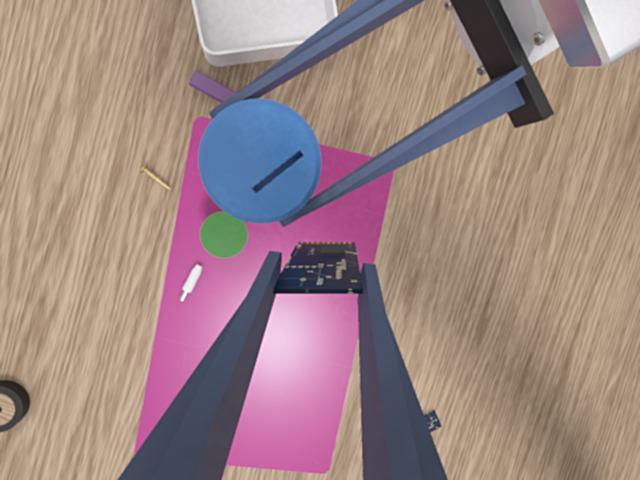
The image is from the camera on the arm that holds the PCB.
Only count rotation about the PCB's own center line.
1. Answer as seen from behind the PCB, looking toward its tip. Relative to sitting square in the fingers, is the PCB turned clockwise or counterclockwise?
counterclockwise
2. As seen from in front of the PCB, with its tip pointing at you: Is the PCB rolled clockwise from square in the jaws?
yes
